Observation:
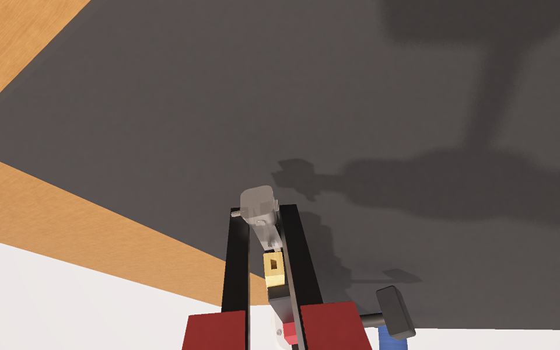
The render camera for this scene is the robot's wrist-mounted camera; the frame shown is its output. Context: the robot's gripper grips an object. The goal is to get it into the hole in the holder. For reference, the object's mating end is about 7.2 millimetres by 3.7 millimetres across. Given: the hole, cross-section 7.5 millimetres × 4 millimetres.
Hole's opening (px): (273, 263)
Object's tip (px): (277, 246)
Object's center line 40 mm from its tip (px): (259, 208)
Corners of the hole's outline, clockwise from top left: (270, 258), (276, 258), (277, 268), (271, 269)
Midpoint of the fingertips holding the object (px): (264, 216)
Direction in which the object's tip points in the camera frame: [0.23, 0.68, 0.70]
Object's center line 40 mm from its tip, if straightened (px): (275, 210)
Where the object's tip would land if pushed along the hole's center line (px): (278, 261)

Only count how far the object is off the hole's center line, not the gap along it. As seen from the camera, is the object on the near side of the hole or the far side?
far

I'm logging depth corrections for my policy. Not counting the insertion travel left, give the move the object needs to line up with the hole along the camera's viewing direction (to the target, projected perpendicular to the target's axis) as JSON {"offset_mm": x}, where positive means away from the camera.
{"offset_mm": -1}

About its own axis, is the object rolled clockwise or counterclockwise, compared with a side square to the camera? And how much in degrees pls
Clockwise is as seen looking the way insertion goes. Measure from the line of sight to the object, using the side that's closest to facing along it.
Clockwise, 17°

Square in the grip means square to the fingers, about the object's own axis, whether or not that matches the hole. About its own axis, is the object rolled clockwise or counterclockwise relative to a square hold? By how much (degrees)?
Clockwise, 1°

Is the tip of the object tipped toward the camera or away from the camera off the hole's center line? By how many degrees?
Toward, 4°
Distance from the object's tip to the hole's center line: 4 mm
